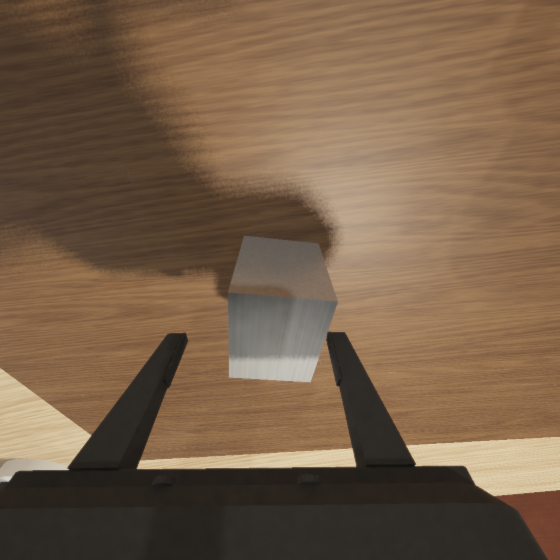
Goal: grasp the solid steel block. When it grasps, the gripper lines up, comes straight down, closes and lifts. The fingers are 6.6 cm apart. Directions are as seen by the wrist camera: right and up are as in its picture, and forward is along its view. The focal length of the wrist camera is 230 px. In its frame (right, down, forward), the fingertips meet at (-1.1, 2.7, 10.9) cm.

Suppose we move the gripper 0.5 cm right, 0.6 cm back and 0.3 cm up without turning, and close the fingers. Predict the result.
It's held firmly, and lifts cleanly.
